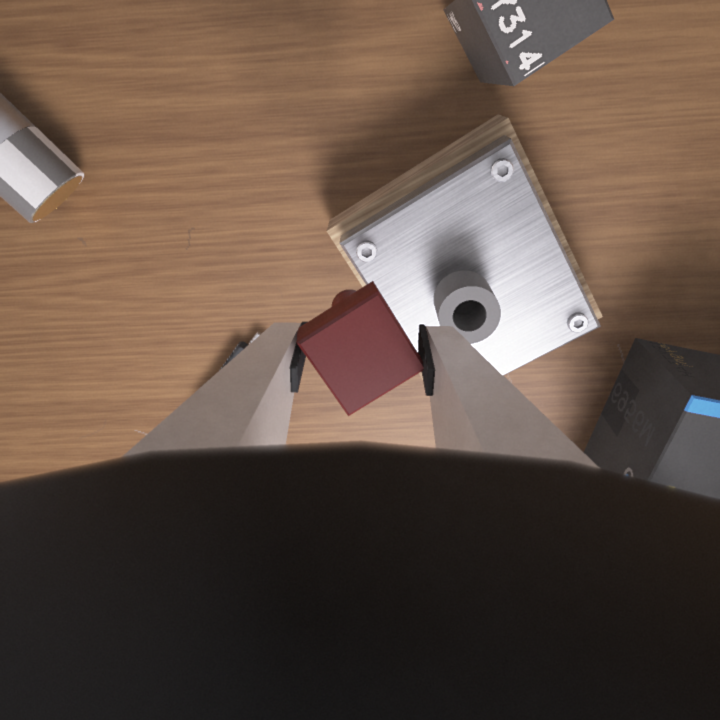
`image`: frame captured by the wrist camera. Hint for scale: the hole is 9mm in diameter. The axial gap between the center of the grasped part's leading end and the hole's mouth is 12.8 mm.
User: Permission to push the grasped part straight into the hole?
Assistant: Not yet. Tilt the grasped part's back end 7 deg to the left and 7 deg further from the camera, pivoting on its tip. Move the grasped part 29.2 mm to the right and 13.4 mm further from the camera. Then slide it straight in.
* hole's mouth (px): (469, 316)
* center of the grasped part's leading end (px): (349, 307)
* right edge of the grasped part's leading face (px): (367, 303)
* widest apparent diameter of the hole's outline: 35 px
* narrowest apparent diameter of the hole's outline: 31 px
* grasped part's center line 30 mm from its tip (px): (359, 342)
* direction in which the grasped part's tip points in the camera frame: [-0.08, -0.31, 0.95]
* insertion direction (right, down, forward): [0.01, -0.44, 0.90]
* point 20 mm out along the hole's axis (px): (482, 348)
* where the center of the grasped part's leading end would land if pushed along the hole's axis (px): (351, 289)
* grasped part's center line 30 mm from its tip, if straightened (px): (344, 362)
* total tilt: 10 deg
